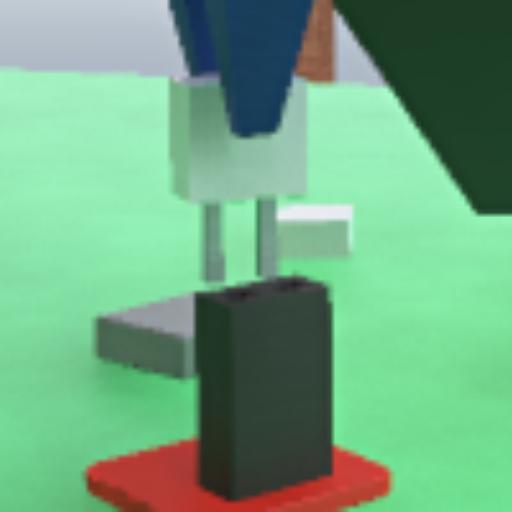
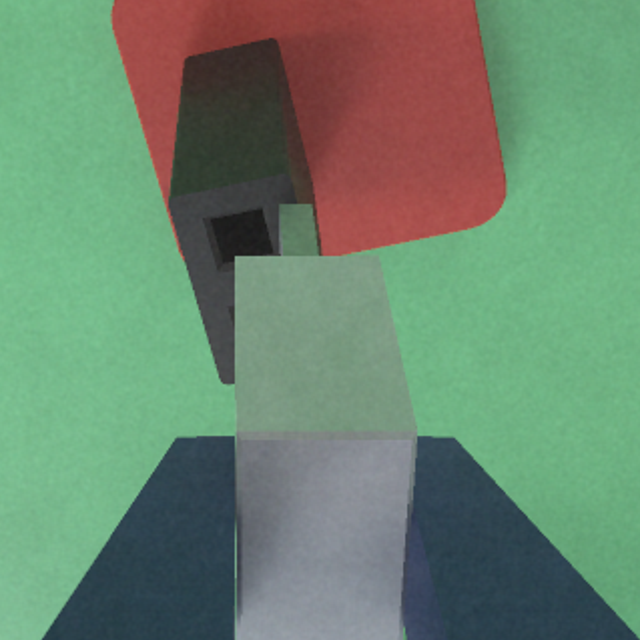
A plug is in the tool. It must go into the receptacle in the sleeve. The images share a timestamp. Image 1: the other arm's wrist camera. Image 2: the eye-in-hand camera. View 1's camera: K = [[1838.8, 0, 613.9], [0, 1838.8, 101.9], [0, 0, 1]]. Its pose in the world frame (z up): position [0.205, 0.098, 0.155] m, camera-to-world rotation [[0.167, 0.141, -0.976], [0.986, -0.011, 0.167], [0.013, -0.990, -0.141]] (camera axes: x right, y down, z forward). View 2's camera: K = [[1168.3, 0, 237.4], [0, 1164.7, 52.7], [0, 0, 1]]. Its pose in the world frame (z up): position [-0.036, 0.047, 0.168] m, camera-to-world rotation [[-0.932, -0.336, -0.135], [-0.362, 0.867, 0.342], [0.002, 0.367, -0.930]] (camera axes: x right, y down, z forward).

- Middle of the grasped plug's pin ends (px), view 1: (240, 279)
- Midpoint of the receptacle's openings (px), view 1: (263, 289)
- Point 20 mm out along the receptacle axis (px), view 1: (261, 150)
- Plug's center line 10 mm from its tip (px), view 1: (239, 210)
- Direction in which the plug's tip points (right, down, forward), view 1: [-0.01, 0.99, 0.14]
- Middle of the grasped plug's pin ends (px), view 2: (294, 264)
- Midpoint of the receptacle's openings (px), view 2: (254, 283)
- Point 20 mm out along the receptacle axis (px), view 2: (259, 465)
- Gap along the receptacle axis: 1.1 mm
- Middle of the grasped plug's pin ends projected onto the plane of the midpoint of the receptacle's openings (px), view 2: (293, 257)
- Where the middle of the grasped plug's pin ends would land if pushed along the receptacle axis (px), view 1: (240, 286)
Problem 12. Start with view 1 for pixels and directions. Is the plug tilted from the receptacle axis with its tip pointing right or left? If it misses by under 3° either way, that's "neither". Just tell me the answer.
neither
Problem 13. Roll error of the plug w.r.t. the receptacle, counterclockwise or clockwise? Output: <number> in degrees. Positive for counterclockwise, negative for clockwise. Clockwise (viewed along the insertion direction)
-13
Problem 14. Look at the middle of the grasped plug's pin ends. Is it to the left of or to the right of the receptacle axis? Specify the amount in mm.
3.2 mm left
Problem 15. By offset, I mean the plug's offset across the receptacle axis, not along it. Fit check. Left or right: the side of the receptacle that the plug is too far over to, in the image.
Left
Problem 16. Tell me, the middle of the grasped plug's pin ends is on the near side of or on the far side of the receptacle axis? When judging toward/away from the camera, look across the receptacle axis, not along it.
Far side
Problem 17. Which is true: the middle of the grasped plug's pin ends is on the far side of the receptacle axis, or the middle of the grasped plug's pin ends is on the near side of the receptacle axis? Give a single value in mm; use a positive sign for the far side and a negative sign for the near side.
2.0
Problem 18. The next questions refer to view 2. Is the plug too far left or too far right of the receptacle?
right
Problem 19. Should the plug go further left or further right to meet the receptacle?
left
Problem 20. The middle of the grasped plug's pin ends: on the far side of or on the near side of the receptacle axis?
Near side
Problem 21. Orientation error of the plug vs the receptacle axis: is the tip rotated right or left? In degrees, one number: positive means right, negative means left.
0
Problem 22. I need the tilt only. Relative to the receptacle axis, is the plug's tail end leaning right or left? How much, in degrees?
0°
